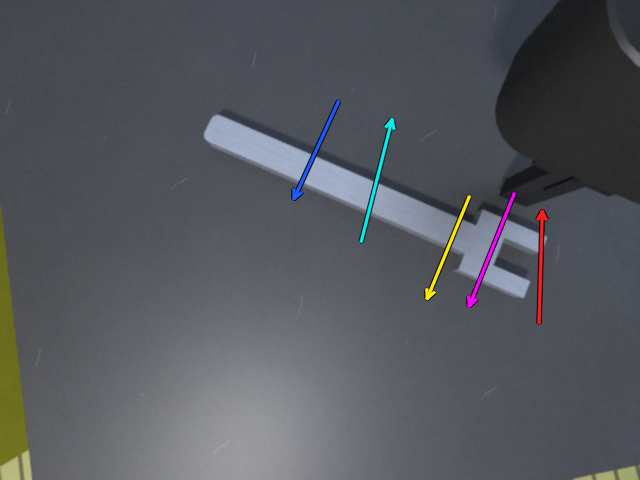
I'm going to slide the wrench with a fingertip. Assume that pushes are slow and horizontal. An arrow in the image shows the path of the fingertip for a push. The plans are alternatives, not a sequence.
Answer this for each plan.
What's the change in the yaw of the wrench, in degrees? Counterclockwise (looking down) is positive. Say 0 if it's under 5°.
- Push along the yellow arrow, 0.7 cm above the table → -27
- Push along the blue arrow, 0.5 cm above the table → 17
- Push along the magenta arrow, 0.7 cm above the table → -27
